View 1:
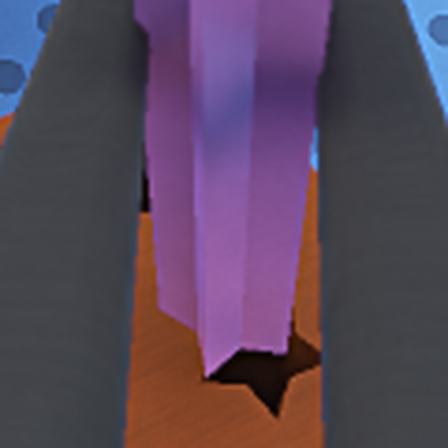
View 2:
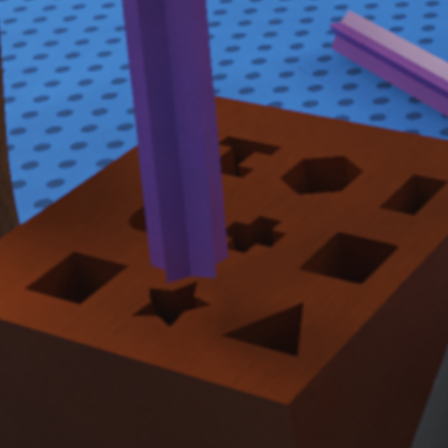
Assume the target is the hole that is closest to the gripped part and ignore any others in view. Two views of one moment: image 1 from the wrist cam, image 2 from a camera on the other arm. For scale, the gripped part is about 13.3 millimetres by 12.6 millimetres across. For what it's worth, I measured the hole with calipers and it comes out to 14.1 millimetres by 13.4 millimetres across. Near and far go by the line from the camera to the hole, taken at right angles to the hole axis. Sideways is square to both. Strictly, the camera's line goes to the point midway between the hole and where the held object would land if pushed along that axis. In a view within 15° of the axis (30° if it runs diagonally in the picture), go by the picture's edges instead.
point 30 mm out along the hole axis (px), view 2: (139, 155)
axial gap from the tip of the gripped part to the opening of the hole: 6.9 mm
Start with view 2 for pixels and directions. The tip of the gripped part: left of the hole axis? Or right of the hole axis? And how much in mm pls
right, 4.4 mm
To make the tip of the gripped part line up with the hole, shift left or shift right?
left
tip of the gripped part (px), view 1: (229, 311)
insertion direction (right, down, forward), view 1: [-0.09, 0.49, 0.86]
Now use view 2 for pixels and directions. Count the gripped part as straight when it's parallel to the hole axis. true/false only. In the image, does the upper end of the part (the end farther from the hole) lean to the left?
false
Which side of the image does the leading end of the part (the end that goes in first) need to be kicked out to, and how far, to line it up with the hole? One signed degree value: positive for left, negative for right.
-5°
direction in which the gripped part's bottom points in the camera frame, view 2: [-0.01, 0.92, 0.39]
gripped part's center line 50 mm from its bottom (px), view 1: (234, 135)
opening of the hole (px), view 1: (261, 350)
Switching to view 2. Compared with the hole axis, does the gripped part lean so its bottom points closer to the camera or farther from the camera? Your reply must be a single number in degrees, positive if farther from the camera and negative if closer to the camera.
-6
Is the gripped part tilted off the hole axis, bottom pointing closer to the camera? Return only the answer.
yes
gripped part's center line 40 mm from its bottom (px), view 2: (168, 47)
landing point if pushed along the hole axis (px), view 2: (197, 298)
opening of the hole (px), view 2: (171, 303)
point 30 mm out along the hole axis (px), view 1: (307, 242)
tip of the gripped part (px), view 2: (190, 266)
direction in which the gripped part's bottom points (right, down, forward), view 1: [0.03, 0.44, 0.90]
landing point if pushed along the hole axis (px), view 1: (221, 334)
